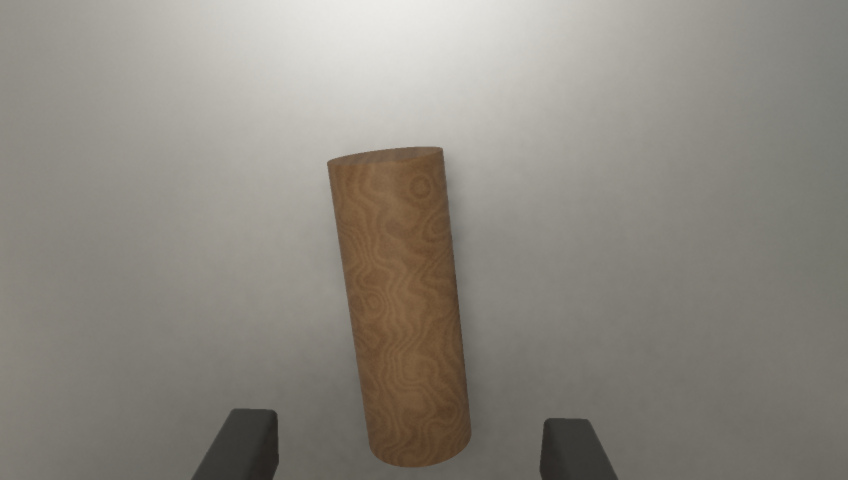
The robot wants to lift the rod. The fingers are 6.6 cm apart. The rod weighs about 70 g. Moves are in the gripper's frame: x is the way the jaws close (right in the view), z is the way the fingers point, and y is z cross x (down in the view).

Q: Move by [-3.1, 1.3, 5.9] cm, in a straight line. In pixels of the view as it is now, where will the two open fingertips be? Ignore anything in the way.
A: [230, 370] and [417, 376]

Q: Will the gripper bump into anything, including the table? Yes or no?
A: Yes
